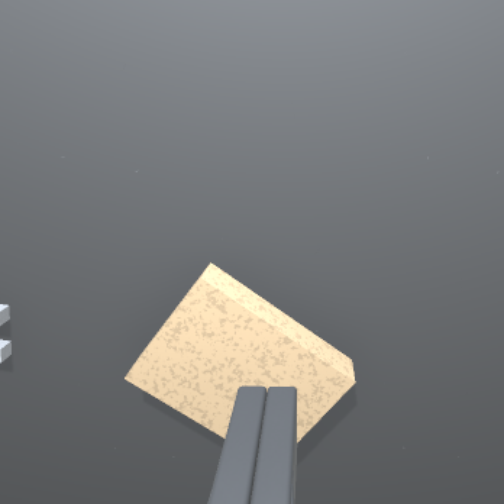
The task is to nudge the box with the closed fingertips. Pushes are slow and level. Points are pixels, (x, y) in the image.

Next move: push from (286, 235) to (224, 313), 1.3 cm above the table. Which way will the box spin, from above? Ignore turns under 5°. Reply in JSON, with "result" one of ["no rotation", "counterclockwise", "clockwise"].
{"result": "counterclockwise"}
